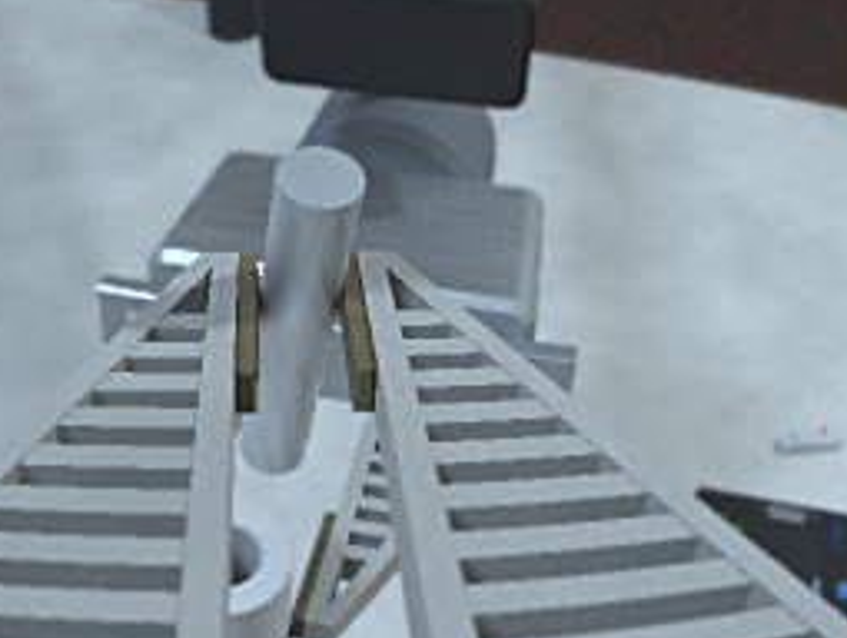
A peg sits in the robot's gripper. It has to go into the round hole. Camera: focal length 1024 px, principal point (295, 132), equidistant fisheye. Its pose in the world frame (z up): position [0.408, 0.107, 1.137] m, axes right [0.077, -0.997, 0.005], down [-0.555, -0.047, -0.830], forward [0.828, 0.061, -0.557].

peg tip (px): (272, 446)
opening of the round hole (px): (223, 554)
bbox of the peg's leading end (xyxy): [239, 419, 305, 475]
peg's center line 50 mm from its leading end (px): (318, 188)
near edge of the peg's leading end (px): (274, 475)
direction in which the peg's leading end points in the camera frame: [-0.11, 0.76, 0.65]
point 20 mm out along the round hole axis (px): (217, 477)
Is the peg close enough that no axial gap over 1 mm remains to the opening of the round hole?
no
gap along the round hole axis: 16.0 mm
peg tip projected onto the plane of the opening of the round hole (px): (273, 508)
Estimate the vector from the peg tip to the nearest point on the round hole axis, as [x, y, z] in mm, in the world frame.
[-8.8, 6.5, -0.3]
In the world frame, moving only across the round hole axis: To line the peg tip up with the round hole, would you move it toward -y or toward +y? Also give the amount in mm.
+y, 6.5 mm
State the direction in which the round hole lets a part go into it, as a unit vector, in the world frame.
[0.04, 0.01, -1.00]
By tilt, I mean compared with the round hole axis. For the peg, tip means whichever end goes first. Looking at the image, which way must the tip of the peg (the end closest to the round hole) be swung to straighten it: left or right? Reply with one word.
right
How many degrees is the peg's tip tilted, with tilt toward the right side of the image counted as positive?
-5°
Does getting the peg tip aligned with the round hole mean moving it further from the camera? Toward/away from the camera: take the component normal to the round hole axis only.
no
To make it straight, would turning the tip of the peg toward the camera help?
Yes
